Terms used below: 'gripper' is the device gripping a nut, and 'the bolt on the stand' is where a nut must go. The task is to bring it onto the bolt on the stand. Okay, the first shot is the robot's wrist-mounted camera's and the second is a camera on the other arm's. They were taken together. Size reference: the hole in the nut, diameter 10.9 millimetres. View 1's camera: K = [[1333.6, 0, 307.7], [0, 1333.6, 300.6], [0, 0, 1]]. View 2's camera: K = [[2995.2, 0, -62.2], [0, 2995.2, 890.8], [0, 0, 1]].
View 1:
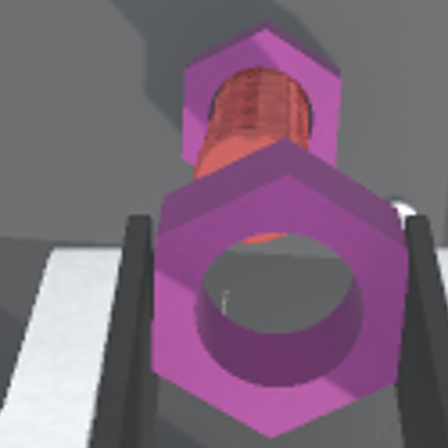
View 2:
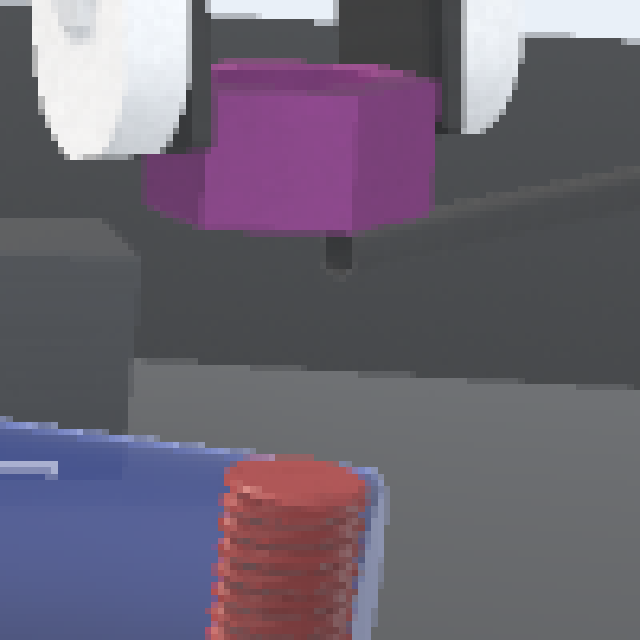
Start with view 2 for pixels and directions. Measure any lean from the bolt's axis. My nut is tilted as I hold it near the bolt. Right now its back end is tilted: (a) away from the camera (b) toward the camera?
a

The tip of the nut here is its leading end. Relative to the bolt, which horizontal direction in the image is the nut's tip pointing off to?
Right

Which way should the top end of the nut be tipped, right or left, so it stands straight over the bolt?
It should be tipped right.

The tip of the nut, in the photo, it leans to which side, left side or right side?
right

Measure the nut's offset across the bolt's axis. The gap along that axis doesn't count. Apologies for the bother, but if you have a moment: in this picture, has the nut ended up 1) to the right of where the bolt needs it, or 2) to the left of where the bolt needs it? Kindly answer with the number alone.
2
